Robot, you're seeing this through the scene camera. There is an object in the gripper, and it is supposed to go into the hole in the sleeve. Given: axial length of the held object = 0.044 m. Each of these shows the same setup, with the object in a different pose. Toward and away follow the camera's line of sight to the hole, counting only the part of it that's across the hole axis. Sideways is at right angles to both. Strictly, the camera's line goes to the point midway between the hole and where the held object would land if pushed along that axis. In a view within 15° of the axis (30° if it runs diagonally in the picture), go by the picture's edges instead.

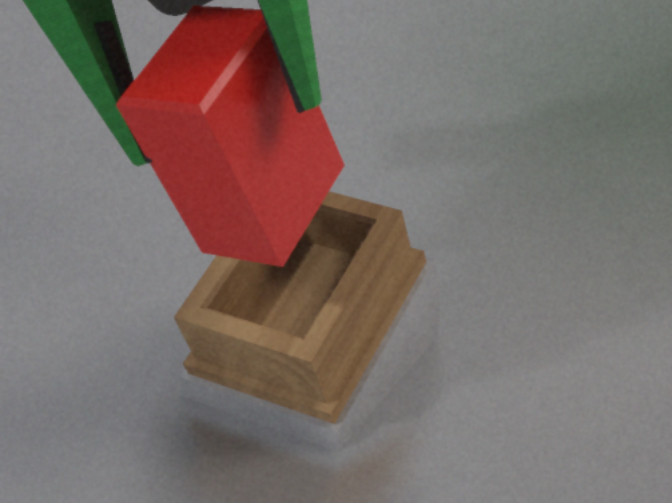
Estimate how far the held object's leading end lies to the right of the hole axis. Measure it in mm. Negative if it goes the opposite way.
0.9
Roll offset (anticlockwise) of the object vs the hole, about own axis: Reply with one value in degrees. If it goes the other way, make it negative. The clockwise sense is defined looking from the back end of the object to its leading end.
2
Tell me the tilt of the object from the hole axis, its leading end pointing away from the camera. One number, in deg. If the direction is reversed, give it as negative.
-6
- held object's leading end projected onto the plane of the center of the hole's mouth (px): [294, 261]

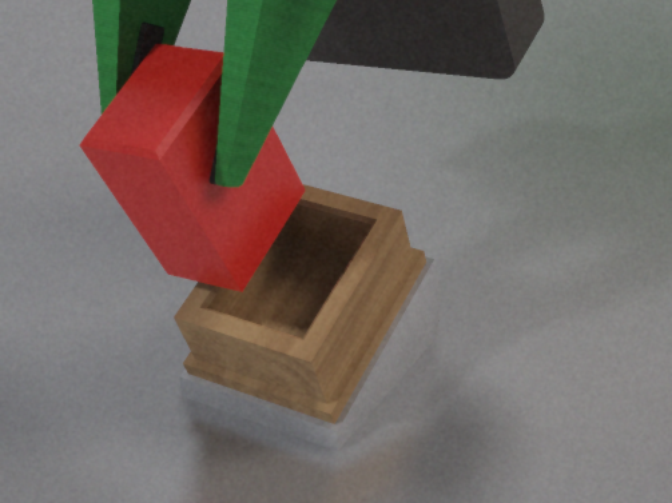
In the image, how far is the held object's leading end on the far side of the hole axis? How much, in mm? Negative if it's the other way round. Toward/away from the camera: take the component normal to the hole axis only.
7.8
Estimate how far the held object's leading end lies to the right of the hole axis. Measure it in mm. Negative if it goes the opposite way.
-8.1
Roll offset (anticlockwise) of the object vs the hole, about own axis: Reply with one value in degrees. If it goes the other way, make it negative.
0
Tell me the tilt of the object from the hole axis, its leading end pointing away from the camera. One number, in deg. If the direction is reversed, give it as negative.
-3
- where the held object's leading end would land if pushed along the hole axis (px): [245, 251]
